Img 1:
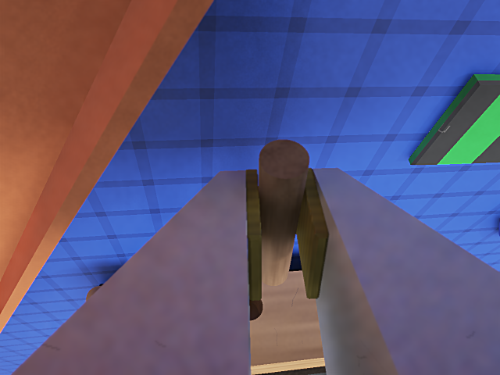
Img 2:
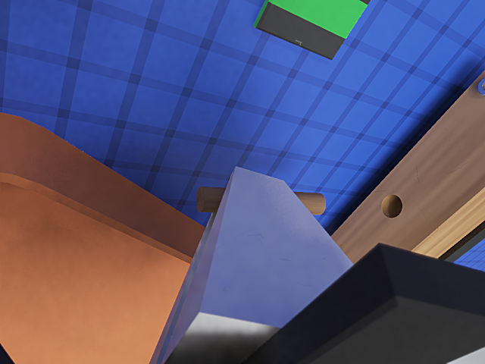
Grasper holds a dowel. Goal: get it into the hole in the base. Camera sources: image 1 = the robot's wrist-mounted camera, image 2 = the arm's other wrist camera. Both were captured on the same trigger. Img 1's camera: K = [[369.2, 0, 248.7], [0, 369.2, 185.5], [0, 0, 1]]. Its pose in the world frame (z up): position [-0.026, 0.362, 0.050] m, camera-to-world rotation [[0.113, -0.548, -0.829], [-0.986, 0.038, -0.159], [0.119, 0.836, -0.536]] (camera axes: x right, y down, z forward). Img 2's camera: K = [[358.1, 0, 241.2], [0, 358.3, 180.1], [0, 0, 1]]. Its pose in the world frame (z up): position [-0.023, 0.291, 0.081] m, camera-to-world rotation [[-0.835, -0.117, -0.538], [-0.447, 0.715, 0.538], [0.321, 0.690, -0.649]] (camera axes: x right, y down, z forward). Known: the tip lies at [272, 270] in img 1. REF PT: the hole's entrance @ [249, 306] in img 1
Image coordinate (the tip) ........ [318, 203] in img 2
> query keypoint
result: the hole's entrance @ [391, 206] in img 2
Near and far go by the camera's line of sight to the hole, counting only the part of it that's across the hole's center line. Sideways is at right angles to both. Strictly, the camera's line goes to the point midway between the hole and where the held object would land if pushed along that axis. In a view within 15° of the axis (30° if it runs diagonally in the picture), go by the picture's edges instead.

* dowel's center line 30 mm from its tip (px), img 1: [280, 194]
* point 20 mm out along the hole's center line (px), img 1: [257, 285]
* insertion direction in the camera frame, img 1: [-0.12, 0.55, 0.83]
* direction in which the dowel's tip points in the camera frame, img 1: [0.01, 0.58, 0.82]
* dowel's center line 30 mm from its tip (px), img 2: [230, 200]
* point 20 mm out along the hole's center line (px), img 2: [356, 201]
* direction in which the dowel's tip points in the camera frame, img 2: [0.90, 0.06, 0.44]
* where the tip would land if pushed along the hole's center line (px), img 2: [397, 213]
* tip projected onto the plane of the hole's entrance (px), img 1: [250, 317]
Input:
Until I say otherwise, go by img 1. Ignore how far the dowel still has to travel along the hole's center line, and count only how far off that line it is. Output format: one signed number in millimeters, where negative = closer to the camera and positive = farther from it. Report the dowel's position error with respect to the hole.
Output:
-3.0
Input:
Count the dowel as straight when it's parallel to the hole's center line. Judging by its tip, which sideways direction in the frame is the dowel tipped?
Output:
Right
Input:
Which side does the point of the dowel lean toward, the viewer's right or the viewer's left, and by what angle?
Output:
The viewer's right, 7.5°
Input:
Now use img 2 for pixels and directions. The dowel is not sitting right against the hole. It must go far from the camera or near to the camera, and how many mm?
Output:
Far from the camera, by 2.7 mm.
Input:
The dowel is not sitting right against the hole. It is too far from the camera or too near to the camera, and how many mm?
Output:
Too near to the camera, by 2.7 mm.
